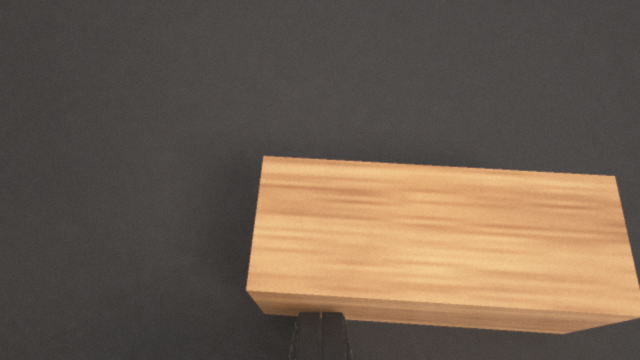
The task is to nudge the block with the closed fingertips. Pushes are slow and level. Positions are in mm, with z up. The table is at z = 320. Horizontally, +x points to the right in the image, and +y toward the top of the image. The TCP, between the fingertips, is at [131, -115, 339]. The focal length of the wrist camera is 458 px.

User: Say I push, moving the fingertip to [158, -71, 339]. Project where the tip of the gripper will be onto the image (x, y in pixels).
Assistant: [395, 205]

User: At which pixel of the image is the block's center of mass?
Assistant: [423, 251]

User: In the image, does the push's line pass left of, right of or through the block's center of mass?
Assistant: Left of it

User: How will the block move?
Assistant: It slides, and turns clockwise by about 35° (seen from above).
